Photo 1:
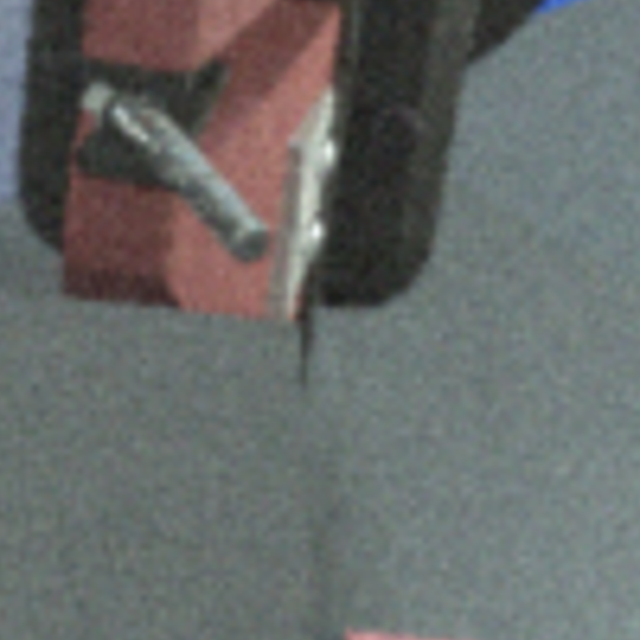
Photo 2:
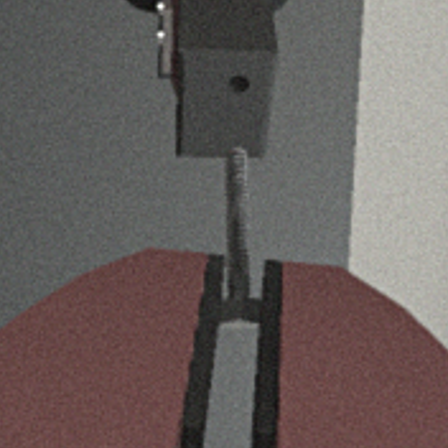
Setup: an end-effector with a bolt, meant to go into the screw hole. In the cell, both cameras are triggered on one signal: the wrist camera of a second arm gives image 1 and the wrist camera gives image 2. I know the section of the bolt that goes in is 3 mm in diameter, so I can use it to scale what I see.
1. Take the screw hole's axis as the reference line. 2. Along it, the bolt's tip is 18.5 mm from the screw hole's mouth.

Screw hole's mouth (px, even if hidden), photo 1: (190, 382)
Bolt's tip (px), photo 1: (252, 246)
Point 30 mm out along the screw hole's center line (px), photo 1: (198, 135)
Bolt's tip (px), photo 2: (234, 152)
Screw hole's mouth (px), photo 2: (238, 84)
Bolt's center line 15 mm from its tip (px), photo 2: (238, 270)
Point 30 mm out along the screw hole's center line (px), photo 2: (249, 242)
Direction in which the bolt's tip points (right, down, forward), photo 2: [-0.03, -0.92, 0.38]
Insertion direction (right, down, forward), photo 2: [-0.05, -0.65, 0.76]
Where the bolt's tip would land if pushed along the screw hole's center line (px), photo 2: (229, 63)
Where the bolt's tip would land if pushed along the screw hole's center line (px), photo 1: (255, 412)
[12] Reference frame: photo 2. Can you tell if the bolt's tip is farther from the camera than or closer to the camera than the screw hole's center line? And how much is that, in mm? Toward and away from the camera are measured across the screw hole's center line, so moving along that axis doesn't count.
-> 4.0 mm closer
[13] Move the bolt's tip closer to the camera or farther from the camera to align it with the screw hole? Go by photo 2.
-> Farther
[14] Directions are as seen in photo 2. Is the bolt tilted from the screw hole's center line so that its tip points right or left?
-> Right
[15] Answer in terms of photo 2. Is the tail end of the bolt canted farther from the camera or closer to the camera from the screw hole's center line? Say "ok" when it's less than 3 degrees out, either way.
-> Farther
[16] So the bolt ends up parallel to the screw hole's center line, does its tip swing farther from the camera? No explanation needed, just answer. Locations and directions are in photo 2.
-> Yes
